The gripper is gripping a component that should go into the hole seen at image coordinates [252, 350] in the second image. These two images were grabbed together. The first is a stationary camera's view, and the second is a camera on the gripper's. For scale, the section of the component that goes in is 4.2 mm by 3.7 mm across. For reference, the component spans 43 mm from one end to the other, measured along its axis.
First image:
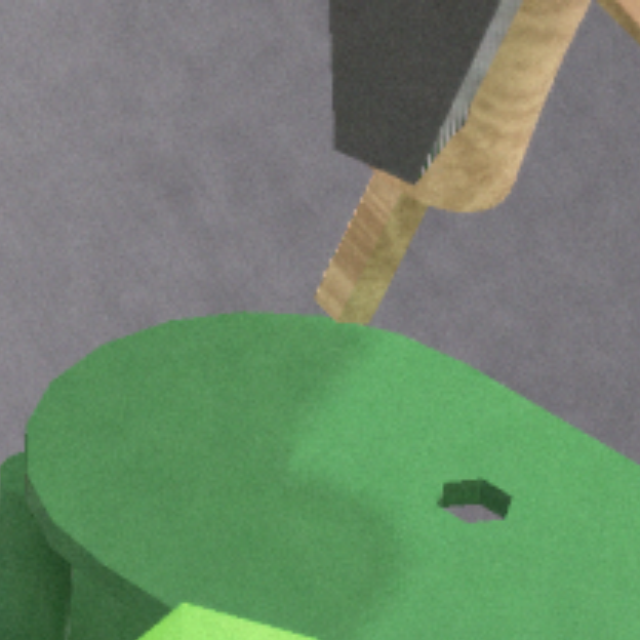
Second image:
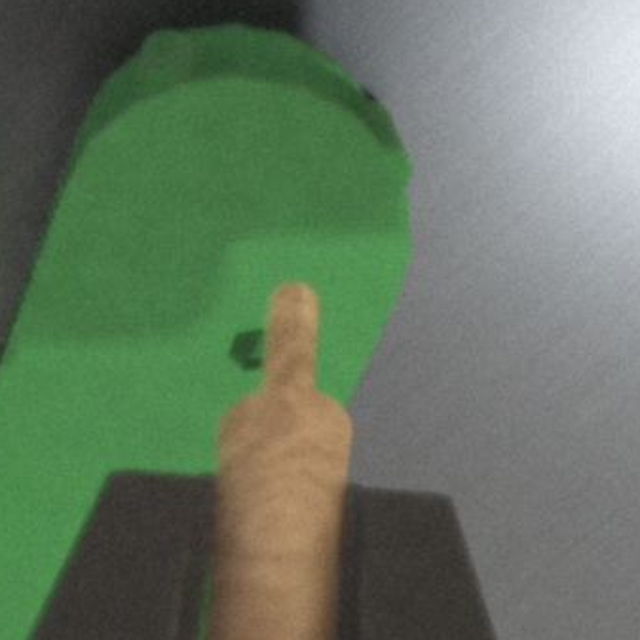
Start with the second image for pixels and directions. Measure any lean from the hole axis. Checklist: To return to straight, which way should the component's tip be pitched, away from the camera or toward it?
The tip should be pitched 17° away from the camera.
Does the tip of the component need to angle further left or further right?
Further left
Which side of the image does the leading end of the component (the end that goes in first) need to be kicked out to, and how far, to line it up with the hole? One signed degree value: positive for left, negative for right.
9°
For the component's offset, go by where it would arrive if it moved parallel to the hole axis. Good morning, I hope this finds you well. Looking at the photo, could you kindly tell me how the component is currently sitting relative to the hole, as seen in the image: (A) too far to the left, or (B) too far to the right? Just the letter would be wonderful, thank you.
B
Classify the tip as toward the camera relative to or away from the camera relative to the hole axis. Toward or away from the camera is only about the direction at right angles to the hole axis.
Toward
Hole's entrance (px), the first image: [474, 500]
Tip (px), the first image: [345, 301]
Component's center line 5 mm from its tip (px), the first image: [372, 246]
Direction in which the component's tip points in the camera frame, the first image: [-0.34, 0.58, 0.74]
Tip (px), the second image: [293, 297]
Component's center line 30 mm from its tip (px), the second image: [268, 624]
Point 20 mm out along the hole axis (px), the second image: [263, 480]
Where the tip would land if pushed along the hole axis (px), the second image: [285, 249]
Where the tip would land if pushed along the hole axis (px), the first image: [330, 426]
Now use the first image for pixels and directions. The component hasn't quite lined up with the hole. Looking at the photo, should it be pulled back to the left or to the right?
It should be pulled back to the right.
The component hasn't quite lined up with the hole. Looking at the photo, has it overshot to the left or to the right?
It has overshot to the left.
